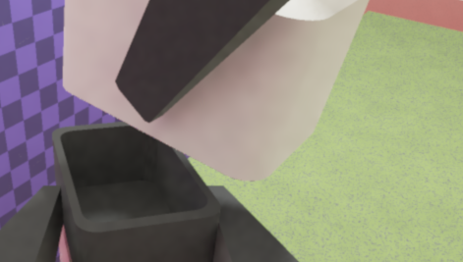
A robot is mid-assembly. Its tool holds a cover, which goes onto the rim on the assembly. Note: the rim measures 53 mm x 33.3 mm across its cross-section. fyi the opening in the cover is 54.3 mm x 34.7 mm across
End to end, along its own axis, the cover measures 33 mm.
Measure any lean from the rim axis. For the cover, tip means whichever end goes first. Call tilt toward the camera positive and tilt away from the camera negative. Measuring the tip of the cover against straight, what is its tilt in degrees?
-7°
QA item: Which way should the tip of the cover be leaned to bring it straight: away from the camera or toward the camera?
The tip should be leaned 7° toward the camera.
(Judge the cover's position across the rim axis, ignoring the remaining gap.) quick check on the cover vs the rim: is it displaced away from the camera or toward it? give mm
away from the camera, 4 mm
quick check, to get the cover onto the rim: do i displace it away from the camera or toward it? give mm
toward the camera, 4 mm
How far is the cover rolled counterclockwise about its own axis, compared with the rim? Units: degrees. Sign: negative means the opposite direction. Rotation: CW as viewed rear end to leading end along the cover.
38
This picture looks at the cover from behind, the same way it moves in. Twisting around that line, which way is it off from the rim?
Counterclockwise.
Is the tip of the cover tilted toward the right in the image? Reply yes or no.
no
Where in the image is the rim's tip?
(126, 164)
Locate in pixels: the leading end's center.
(186, 104)
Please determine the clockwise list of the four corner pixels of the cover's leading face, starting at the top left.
(50, 84), (141, 45), (322, 124), (254, 191)
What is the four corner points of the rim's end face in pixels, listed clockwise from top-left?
(50, 128), (158, 118), (228, 214), (78, 235)
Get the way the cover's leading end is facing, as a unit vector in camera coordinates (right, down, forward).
[-0.11, 0.76, 0.64]
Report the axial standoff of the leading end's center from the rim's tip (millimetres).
16 mm
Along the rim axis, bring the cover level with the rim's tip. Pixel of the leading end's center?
(182, 159)
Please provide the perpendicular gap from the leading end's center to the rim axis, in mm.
15 mm
